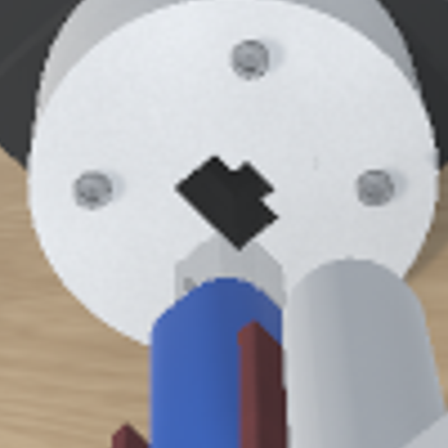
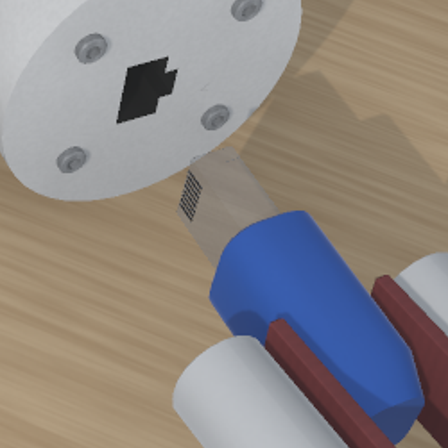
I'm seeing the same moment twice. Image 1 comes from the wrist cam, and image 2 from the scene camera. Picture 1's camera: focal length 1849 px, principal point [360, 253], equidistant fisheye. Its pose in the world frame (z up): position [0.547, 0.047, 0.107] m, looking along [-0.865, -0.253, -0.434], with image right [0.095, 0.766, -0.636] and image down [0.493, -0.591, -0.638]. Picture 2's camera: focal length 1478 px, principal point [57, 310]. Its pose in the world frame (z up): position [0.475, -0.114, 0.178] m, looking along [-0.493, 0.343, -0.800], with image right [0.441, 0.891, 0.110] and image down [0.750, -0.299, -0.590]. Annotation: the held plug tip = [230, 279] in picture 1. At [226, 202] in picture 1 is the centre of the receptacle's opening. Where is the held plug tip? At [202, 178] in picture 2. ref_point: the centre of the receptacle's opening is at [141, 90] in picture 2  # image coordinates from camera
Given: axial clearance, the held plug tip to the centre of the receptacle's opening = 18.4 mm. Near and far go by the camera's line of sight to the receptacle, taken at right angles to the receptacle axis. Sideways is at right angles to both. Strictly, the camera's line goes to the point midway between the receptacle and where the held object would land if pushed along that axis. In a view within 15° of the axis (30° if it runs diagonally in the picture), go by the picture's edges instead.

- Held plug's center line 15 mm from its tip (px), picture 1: [236, 351]
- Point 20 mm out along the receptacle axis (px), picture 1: [232, 286]
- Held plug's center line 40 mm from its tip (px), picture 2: [358, 398]
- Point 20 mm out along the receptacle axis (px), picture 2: [208, 186]
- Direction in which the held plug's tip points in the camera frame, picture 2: [-0.45, -0.75, 0.49]
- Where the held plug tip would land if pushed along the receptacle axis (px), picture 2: [141, 90]
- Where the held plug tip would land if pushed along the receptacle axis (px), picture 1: [225, 202]
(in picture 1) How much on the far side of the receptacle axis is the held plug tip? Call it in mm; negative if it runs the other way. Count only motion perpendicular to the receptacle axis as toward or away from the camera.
0.0
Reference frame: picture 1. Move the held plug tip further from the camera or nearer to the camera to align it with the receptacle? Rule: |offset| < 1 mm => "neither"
neither
